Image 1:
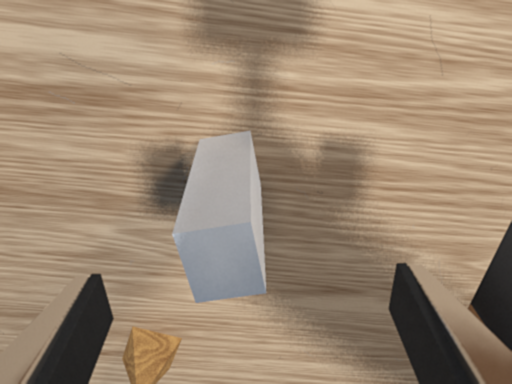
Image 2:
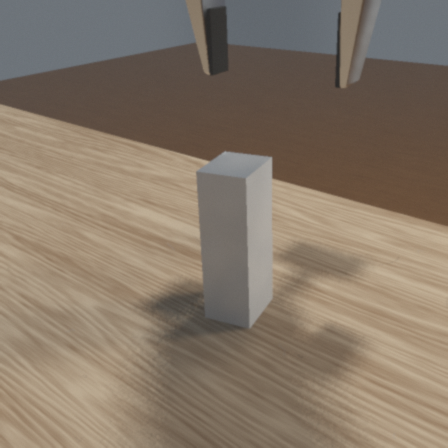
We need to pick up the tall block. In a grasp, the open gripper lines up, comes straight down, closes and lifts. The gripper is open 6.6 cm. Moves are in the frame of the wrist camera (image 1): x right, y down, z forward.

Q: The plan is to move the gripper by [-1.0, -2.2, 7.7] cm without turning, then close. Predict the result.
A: It's held firmly, and lifts cleanly.

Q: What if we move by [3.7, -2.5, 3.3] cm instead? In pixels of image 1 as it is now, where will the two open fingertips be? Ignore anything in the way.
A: [265, 188] and [473, 180]

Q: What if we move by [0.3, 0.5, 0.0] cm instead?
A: [121, 318] and [403, 308]
